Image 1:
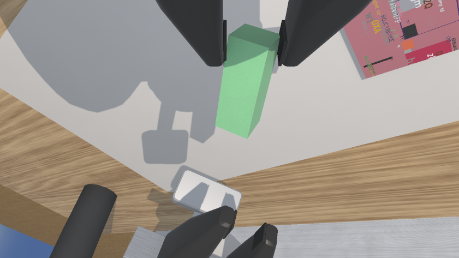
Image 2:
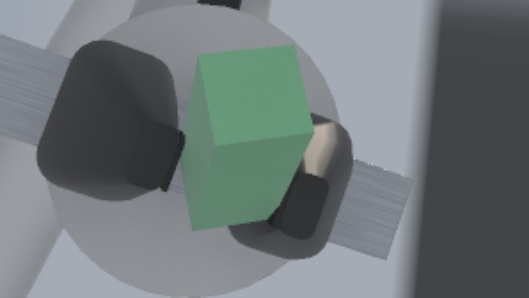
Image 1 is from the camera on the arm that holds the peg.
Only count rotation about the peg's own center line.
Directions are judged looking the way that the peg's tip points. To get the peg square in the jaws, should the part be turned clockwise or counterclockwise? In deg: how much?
26° counterclockwise
